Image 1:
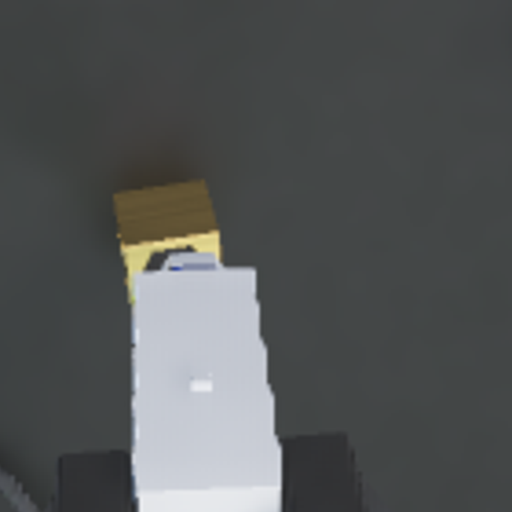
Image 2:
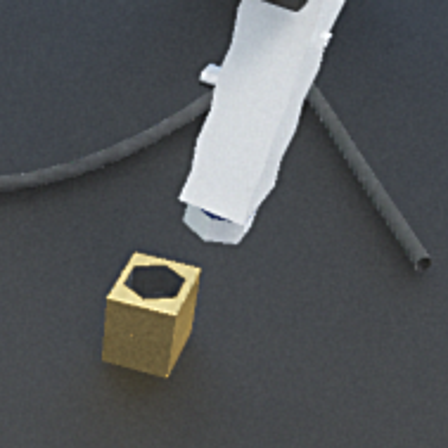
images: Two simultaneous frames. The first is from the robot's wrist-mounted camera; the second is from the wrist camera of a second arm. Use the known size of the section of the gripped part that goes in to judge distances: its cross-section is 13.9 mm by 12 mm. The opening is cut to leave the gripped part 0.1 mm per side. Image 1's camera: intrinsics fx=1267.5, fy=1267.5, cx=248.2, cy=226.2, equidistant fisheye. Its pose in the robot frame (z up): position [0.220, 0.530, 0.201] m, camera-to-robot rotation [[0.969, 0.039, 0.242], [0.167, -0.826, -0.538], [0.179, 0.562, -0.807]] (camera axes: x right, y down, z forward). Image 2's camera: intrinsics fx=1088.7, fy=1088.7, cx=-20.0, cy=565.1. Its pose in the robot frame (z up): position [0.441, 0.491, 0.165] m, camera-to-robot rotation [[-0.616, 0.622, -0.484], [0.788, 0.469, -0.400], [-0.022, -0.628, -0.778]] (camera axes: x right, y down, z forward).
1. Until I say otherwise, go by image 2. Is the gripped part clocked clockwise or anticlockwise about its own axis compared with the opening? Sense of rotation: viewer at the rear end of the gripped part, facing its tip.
Clockwise
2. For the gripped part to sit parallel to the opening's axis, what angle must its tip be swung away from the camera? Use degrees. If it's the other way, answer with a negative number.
4
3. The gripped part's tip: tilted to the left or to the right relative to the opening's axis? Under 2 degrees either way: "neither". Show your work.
Tip at (215, 225)
30 mm back along its center line: (266, 80)
If it were straight, that would be at (240, 81)
The difference has a component of 26.2 px to the right
At about 5.63 px/mm, that's 26.2 / 5.63 = 4.7 mm
Its rear end leans asin(4.7 / 30) = 9° that way, so its tip points to the left
Final answer: Left
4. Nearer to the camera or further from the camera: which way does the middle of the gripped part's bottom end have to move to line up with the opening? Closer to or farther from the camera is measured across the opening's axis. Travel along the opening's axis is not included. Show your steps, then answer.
Image 2: tip at (215, 225), opening at (154, 281)
Image 1: tip at (192, 283), opening at (175, 275)
Let g be the gap along the axis, d the offset away from image 2's camera, and s the offset to the right in image 2
s ≈ 10.9 mm
In image 2 it looks 11.9 mm out along the axis: 0.81 g + 0.59 d - 0.02 s = 11.9
In image 1 it looks 2.5 mm across the axis (right is positive): -0.99 d - 0.15 s = 2.5
Solving: g = 18.0 mm, d = -4.2 mm
Final answer: Further
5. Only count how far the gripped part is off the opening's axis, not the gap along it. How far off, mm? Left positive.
-10.9 mm
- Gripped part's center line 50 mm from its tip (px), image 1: (206, 472)
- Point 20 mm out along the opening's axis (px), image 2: (164, 200)
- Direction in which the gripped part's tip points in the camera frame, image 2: [-0.14, 0.65, 0.75]
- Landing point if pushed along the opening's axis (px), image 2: (203, 298)
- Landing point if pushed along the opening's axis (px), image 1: (178, 222)
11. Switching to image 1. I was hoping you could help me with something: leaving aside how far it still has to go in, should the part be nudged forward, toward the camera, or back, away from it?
back
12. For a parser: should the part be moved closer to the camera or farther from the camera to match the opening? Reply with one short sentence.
It should be moved farther from the camera.
